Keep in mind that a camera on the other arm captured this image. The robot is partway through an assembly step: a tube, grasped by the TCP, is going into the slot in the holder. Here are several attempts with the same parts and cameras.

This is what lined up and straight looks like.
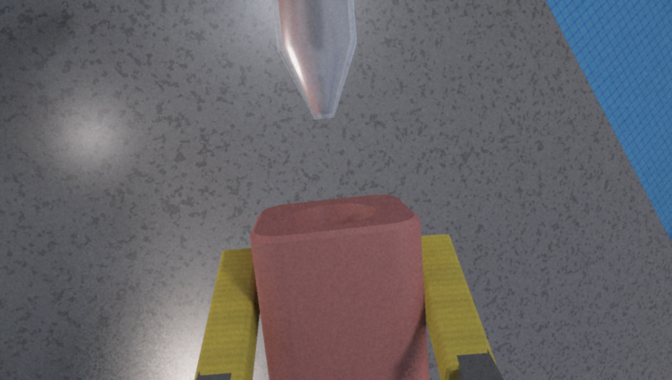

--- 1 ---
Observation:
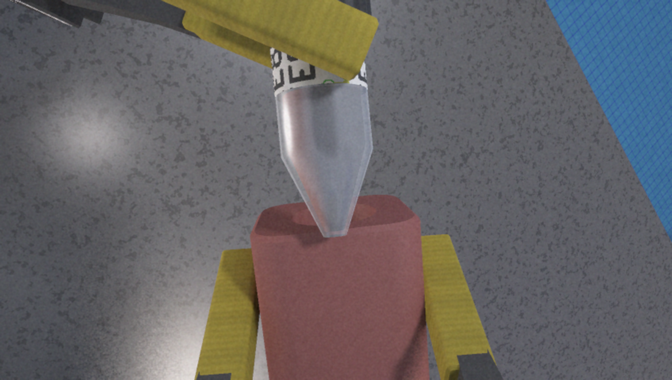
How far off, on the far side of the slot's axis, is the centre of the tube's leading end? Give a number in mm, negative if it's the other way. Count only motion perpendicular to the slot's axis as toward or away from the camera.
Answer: -16.2
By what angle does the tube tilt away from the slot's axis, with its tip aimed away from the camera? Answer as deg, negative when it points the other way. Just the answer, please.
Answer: -10
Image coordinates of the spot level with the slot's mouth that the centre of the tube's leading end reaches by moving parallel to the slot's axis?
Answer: (335, 238)

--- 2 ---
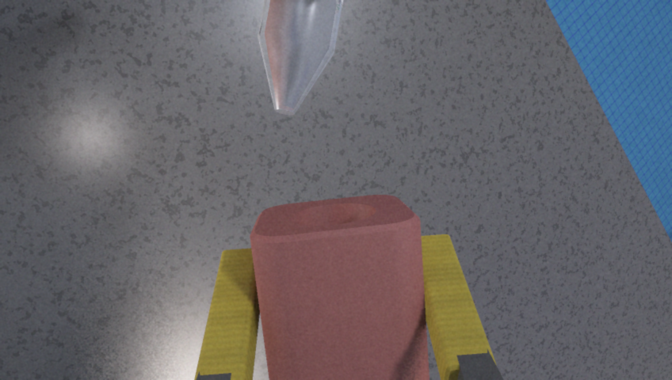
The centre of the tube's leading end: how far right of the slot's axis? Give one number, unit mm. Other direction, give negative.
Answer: -7.0
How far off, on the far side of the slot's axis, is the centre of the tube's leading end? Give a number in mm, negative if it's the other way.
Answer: 0.0
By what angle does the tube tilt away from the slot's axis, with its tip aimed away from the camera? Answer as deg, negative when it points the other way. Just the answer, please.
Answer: -14
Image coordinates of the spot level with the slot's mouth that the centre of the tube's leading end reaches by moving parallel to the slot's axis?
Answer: (296, 217)

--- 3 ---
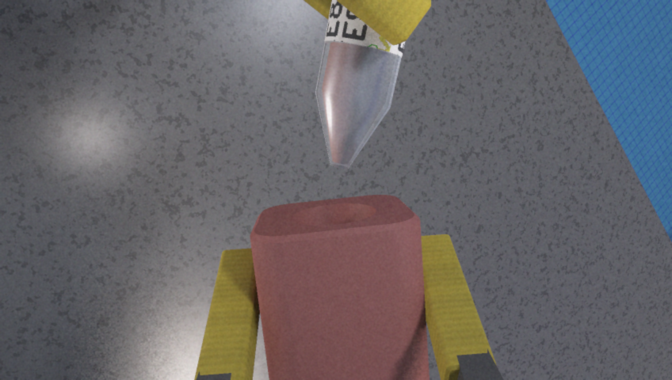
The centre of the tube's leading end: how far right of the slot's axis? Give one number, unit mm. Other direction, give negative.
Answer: +1.9
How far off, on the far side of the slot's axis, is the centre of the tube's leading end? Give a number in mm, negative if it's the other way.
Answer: +1.8
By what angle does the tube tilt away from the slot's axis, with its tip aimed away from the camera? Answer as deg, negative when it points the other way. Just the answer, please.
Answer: +2
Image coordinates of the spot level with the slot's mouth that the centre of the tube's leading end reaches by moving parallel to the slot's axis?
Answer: (343, 210)

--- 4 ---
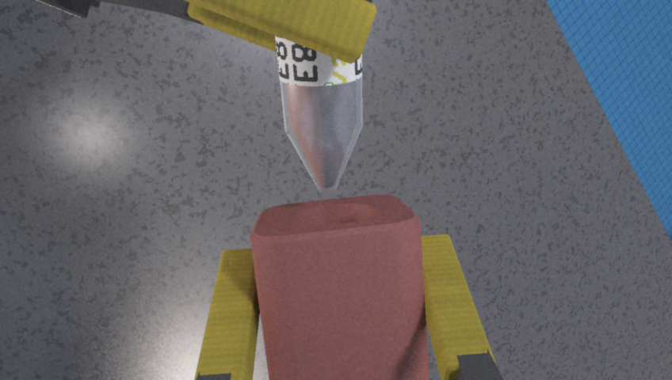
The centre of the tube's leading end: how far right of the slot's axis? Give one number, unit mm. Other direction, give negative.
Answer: -0.7
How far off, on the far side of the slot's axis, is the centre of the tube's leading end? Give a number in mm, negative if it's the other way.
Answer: +2.6
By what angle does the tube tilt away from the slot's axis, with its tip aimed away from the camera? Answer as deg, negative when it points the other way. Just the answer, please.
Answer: +17
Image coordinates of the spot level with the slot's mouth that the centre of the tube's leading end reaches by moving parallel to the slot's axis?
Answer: (329, 210)

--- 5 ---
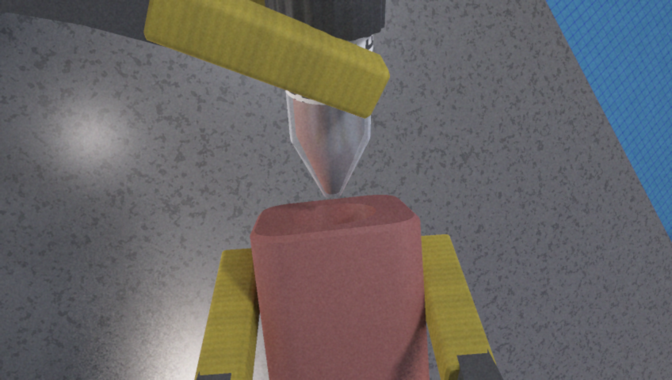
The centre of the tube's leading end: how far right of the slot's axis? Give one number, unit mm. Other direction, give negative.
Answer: +0.2
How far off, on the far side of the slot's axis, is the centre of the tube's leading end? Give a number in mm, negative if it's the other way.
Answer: +1.8
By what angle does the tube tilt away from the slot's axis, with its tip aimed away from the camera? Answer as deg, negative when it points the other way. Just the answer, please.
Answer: +25
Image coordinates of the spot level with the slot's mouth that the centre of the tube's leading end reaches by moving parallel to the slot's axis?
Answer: (334, 211)

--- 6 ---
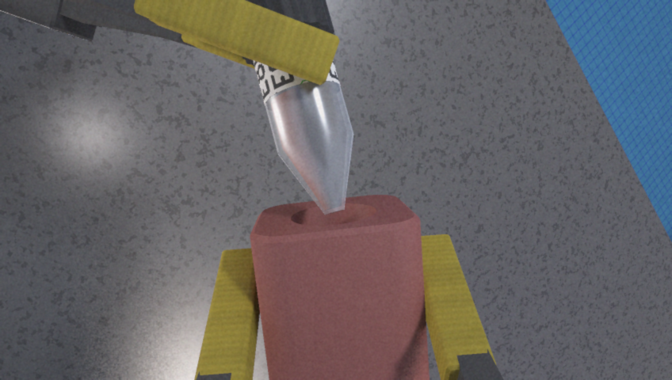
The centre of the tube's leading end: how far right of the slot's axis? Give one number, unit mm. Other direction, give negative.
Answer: +0.2
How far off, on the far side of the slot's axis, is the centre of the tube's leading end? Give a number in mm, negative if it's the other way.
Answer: -5.5
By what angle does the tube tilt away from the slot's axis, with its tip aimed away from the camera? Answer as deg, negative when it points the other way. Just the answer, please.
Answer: -16
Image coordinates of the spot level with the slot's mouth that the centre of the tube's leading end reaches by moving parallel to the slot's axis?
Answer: (335, 220)

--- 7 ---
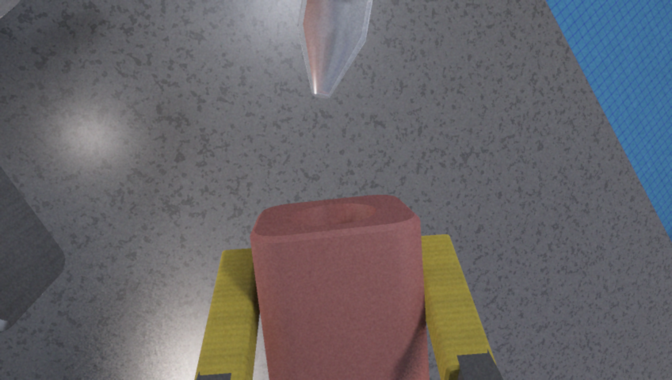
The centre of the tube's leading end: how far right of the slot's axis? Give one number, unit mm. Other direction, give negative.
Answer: -0.2
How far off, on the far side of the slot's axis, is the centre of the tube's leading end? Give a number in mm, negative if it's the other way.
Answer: +9.2
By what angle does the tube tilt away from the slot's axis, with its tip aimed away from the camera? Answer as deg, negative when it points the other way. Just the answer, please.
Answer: -10
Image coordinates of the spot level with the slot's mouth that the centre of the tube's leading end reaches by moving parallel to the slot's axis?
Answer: (331, 203)
